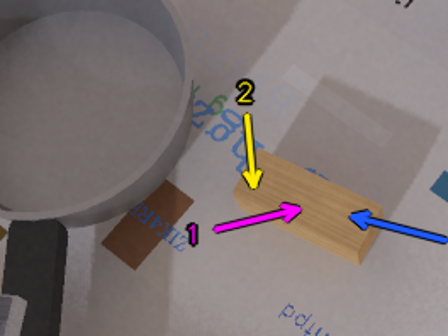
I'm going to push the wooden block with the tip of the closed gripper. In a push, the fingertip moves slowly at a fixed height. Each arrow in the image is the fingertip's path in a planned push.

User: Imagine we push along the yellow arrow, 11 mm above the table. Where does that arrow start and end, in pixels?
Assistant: From (247, 115) to (253, 186)

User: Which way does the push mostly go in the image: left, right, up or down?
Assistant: down

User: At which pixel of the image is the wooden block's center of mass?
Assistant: (309, 207)

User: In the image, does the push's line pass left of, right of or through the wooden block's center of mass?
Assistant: Left of it

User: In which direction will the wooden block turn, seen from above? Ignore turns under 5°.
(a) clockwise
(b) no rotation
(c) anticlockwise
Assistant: c
